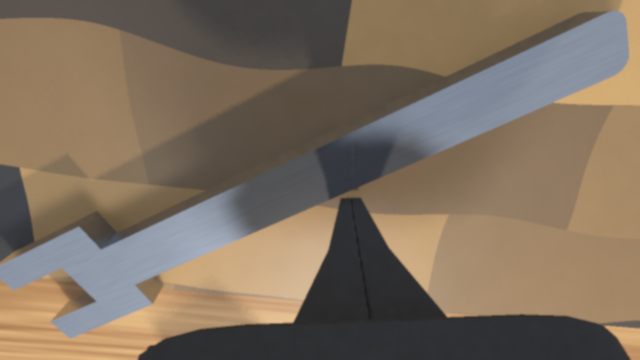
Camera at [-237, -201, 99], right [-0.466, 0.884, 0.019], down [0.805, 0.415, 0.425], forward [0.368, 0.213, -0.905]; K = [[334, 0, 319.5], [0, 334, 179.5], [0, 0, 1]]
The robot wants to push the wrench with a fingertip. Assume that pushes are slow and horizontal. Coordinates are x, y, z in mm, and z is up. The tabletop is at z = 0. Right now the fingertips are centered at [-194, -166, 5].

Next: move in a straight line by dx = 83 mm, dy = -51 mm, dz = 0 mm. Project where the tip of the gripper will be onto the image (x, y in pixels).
[128, 321]

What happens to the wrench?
It slides along with almost no turn.

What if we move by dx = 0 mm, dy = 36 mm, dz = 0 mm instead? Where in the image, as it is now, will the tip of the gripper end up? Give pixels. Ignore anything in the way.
[438, 246]
